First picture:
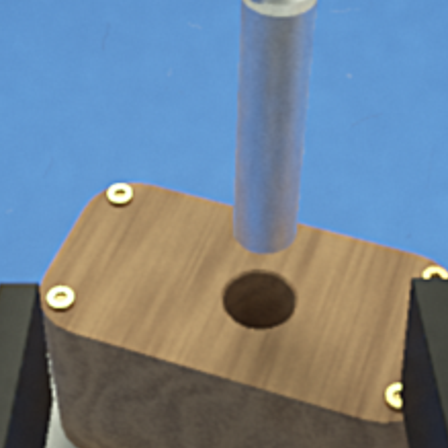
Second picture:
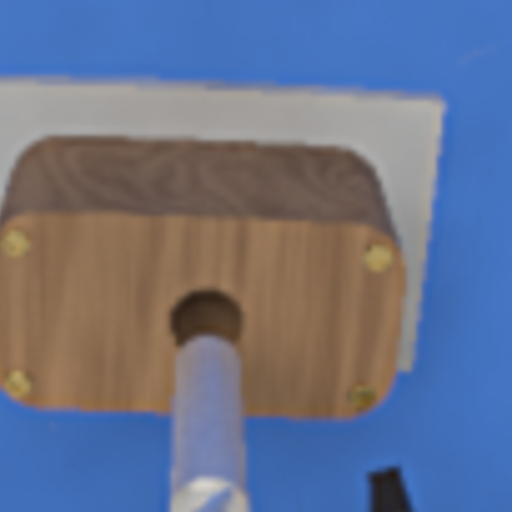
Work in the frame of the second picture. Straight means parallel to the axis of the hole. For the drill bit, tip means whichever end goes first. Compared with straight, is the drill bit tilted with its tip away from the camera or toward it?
It's tilted with its tip away from the camera.
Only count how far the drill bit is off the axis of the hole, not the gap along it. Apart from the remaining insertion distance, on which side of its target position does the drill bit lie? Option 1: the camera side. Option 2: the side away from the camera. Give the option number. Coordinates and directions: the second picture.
1
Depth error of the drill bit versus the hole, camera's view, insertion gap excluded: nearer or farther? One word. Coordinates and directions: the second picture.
nearer
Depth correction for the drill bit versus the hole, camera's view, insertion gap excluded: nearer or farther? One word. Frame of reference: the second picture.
farther
